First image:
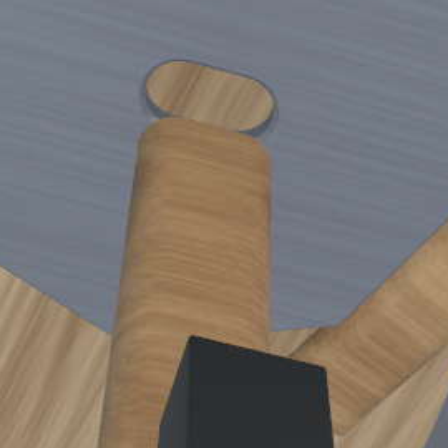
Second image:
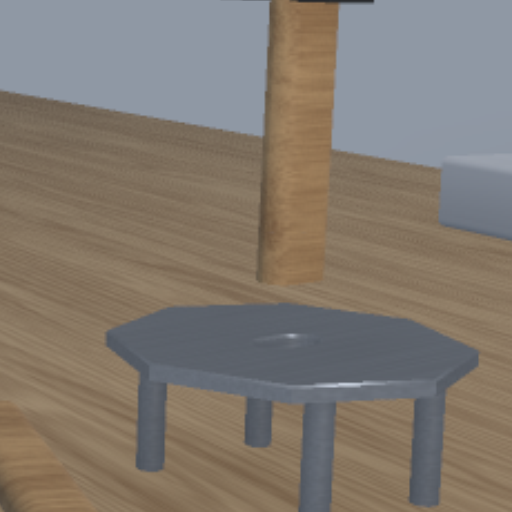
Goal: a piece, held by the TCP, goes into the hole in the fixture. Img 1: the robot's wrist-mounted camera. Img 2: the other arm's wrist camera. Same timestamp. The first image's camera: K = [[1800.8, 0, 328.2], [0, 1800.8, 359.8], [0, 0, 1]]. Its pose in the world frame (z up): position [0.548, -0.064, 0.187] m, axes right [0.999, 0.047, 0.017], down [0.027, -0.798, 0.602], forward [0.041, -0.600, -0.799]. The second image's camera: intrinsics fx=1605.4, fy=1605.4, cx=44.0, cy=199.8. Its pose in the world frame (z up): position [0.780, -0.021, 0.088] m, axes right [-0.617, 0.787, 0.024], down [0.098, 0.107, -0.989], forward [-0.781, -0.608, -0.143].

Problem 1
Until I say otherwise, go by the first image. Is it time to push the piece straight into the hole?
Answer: Yes. It's lined up and straight, so push it straight in.
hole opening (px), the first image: [209, 104]
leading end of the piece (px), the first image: [204, 158]
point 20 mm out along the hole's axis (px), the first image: [201, 210]
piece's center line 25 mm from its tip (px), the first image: [193, 306]
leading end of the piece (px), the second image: [290, 279]
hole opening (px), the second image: [286, 341]
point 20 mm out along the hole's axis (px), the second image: [292, 225]
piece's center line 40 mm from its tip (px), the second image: [302, 42]
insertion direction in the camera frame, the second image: [-0.02, 0.99, 0.14]
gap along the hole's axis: 11 mm
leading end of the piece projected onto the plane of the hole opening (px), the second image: [287, 341]
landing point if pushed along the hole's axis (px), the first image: [208, 104]
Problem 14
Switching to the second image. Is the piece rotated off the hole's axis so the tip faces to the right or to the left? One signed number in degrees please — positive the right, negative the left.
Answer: 0
